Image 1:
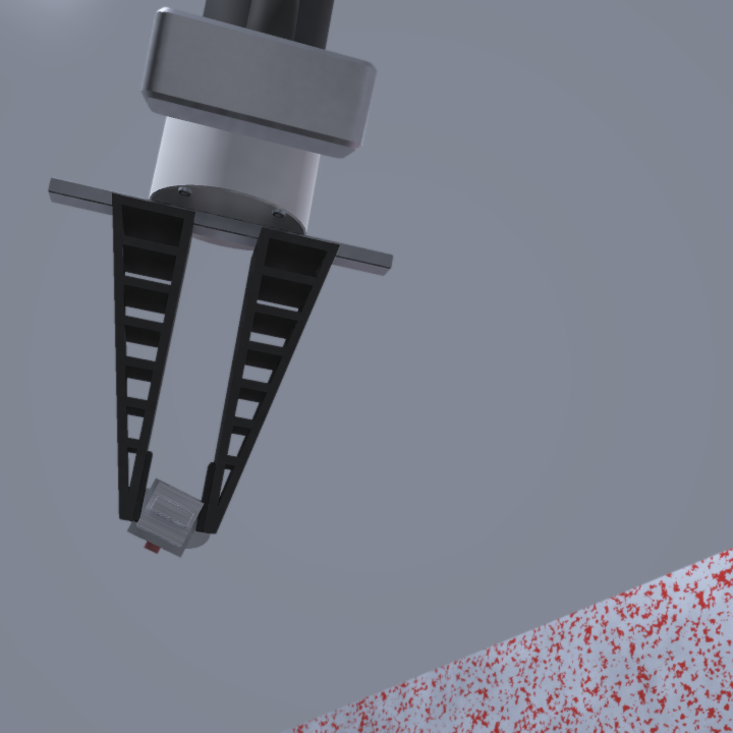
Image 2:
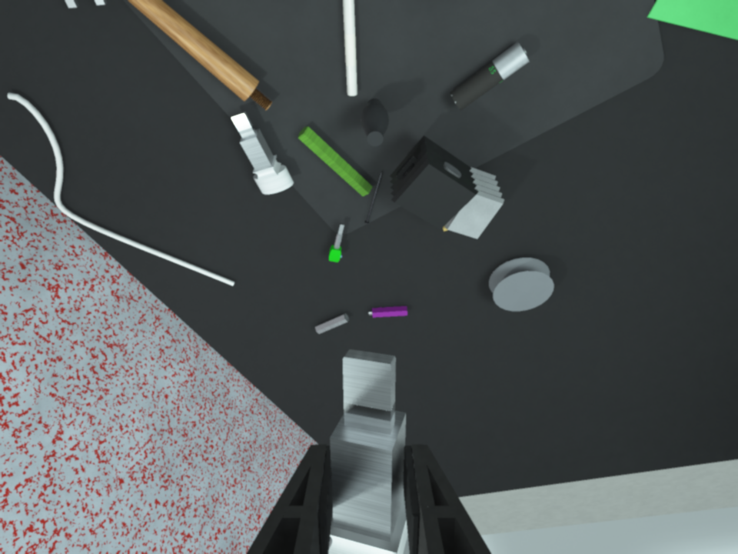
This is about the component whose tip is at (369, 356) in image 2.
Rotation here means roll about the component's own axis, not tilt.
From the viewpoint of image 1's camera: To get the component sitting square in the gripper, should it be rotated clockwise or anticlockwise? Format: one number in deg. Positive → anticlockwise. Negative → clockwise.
17
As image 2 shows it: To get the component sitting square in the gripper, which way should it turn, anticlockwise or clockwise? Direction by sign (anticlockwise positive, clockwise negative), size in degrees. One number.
17
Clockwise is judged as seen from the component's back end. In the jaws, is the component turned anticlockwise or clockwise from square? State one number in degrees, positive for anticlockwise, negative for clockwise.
17
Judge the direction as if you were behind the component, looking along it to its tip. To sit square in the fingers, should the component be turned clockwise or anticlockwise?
Clockwise
